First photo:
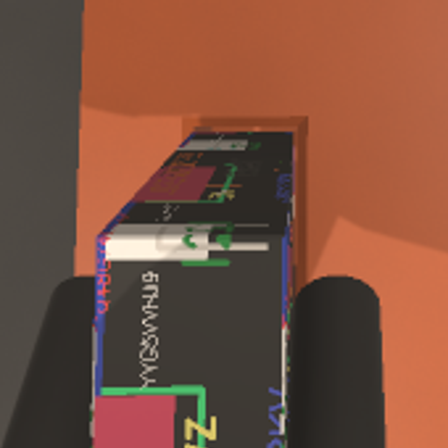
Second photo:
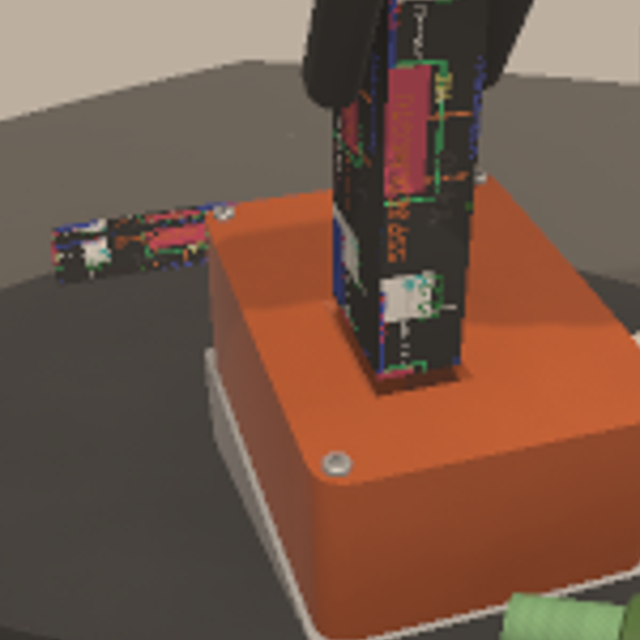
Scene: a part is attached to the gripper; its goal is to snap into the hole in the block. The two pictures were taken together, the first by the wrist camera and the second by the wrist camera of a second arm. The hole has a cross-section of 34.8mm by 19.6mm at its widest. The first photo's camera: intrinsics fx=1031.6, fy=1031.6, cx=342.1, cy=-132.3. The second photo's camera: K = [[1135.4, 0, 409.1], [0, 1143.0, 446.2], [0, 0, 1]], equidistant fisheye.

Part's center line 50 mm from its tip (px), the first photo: [220, 303]
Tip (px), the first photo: [242, 226]
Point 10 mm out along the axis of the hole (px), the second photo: [395, 301]
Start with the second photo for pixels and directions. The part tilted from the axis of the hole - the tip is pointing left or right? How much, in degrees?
0°
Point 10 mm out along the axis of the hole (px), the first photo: [240, 235]
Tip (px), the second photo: [393, 329]
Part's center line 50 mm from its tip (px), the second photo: [402, 128]
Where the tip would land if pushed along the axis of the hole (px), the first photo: [243, 223]
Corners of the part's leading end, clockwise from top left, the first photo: [192, 131], [294, 130], [293, 323], [189, 324]
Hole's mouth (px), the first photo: [243, 223]
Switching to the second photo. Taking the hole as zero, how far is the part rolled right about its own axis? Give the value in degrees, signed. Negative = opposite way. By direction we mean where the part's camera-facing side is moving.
0
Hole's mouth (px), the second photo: [393, 338]
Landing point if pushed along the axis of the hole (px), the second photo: [393, 338]
